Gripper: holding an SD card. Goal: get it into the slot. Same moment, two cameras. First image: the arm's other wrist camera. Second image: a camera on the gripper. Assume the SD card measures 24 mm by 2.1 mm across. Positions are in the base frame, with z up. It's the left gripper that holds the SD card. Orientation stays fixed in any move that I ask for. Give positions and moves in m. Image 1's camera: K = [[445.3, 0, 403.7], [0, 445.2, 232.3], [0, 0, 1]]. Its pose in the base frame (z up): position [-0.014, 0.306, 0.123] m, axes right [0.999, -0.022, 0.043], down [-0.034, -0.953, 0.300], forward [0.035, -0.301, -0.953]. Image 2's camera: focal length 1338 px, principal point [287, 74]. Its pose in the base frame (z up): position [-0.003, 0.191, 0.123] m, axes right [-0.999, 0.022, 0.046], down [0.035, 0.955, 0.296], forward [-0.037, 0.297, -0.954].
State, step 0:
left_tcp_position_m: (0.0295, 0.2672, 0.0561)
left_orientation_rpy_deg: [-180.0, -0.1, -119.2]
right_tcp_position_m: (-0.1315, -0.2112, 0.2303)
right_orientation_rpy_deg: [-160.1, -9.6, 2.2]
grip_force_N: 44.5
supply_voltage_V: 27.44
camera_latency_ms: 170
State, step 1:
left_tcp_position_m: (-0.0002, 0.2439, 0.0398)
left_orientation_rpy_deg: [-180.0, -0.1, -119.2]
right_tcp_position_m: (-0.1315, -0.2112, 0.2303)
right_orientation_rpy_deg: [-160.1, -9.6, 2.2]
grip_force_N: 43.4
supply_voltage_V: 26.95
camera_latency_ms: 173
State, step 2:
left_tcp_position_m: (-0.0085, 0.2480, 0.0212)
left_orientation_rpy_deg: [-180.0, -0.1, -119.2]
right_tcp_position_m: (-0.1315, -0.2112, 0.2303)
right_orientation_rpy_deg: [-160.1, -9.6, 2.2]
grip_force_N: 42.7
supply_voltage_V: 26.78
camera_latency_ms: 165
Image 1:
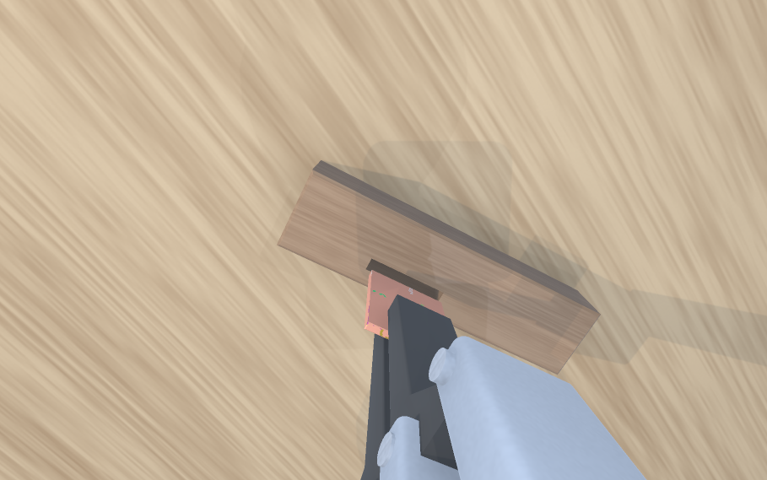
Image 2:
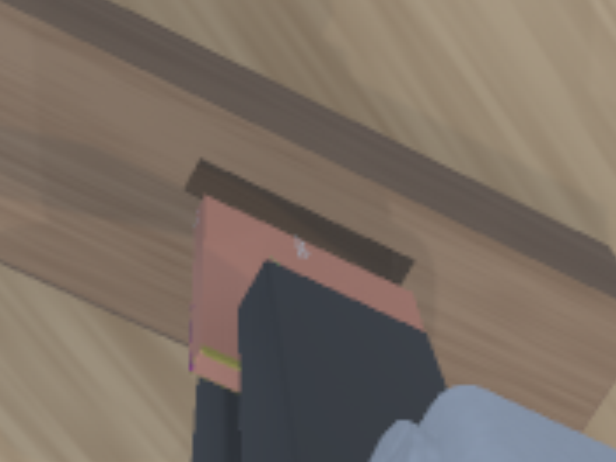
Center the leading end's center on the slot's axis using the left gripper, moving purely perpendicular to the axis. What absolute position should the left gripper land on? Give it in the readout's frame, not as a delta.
(-0.0083, 0.2478, 0.0212)

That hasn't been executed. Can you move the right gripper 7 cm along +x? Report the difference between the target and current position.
(0.0700, 0.0000, 0.0000)
